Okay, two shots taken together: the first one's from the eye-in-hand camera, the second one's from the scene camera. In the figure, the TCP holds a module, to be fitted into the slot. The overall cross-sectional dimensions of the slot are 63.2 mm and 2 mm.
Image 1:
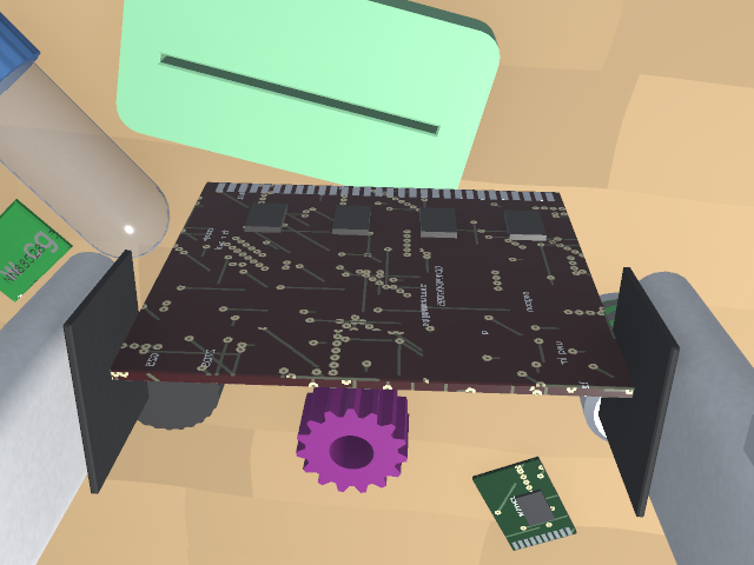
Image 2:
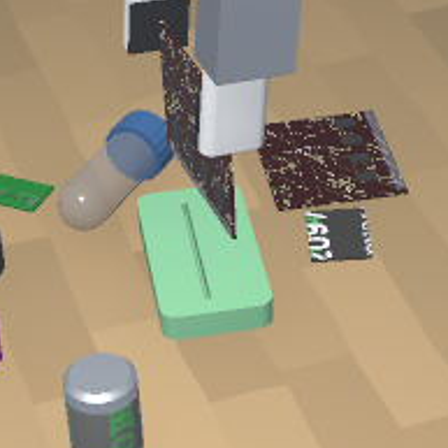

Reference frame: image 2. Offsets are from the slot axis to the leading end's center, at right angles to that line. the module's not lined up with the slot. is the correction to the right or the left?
to the left
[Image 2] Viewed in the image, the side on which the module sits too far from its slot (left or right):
Right
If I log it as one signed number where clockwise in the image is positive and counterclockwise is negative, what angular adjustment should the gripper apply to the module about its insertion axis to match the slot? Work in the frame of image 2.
13°
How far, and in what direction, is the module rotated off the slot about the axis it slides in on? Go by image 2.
13 degrees counterclockwise
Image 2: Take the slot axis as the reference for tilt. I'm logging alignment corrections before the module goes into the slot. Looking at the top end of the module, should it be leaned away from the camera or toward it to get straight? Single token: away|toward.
away
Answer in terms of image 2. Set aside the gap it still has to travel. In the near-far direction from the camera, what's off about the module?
It's too near the camera.
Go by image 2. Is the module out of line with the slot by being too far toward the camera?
Yes
